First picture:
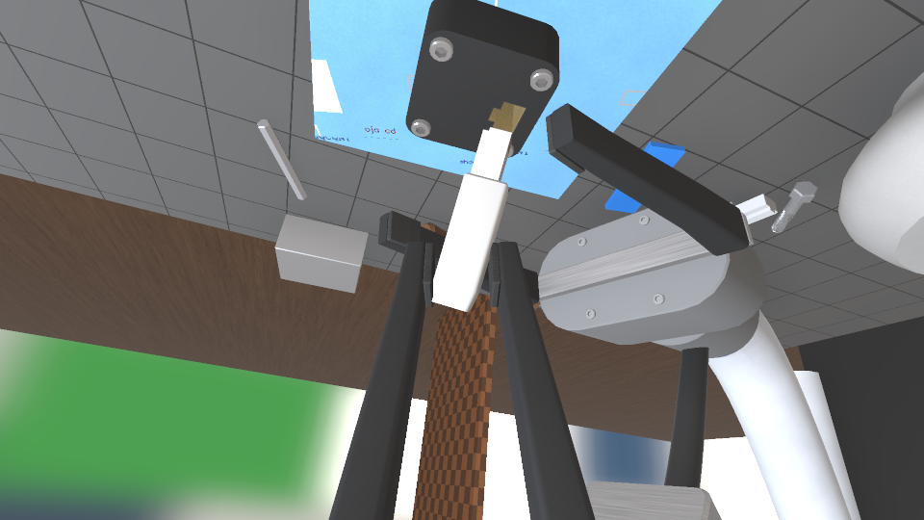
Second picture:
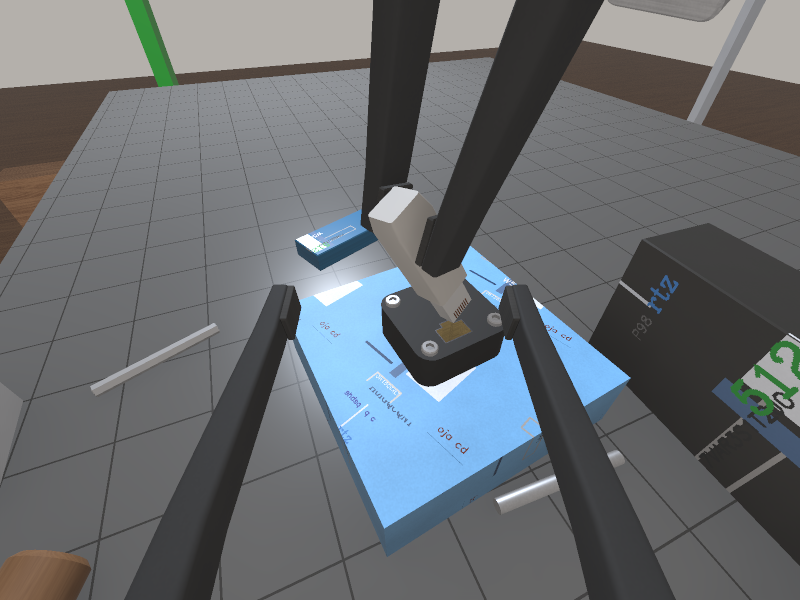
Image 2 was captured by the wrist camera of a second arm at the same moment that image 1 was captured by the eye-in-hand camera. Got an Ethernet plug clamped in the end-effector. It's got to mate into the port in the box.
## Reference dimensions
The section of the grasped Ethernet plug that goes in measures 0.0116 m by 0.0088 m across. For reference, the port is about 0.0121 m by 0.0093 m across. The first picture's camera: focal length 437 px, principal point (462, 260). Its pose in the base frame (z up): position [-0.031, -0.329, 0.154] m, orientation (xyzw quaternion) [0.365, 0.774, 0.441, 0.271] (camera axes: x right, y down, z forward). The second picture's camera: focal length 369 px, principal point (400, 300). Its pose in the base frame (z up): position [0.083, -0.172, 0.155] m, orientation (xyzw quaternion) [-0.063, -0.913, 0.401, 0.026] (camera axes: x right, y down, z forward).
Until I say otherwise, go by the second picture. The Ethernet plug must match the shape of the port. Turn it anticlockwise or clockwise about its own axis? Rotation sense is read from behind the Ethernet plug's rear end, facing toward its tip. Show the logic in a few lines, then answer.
Across its tip, its midline runs from (447, 320) to (464, 296)
Matched to the port, that would run from (444, 318) to (467, 298)
So it's rolled about 16° anticlockwise
Answer: clockwise

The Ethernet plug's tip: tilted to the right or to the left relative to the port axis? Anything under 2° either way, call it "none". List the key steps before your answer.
Tip at (456, 308)
50 mm back along its center line: (398, 213)
If it were straight, that would be at (473, 182)
The difference has a component of 68.8 px to the left
At about 3.5 px/mm, that's 68.8 / 3.5 = 19.7 mm
Its rear end leans asin(19.7 / 50) = 23° that way, so its tip points to the right
Answer: right

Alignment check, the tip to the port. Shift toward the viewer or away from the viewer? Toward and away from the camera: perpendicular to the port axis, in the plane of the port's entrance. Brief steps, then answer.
The second picture: tip at (456, 308), port at (453, 331)
The first picture: tip at (501, 136), port at (508, 118)
Let g be the gap along the axis, d the offset away from the second picture's camera, and s the offset to the right in the second picture
s ≈ -0.3 mm
In the second picture it looks 8.6 mm out along the axis: 0.68 g + 0.73 d = 8.6
In the first picture it looks 5.1 mm out along the axis: 0.7 g - 0.61 d - 0.38 s = 5.1
Solving: g = 9.6 mm, d = 2.8 mm
Answer: toward

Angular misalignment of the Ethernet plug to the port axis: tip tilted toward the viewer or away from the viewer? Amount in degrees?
away, 15°
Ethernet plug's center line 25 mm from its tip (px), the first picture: (478, 214)
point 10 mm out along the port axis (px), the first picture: (506, 142)
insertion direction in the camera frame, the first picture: [0.10, -0.88, 0.46]
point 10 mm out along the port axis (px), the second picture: (456, 312)
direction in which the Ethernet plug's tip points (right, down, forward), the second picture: [0.43, 0.56, 0.71]
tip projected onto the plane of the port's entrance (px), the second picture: (453, 325)
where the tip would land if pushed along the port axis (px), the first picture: (502, 113)
